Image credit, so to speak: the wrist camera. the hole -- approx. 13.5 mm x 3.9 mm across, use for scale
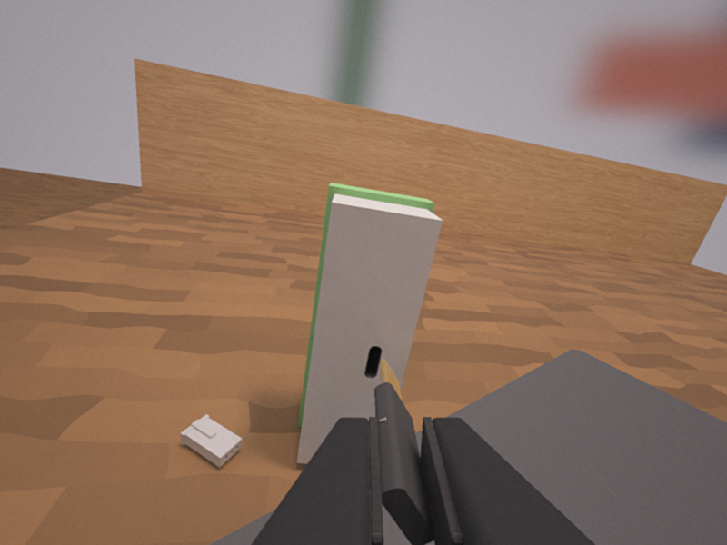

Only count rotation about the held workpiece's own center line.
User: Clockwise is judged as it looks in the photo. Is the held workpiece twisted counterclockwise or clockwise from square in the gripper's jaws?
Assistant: counterclockwise

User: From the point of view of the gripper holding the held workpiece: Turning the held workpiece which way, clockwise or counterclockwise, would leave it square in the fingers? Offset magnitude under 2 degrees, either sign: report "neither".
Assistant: clockwise

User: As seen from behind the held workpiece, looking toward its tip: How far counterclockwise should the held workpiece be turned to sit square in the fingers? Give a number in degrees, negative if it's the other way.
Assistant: -28

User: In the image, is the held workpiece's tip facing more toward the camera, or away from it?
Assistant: away
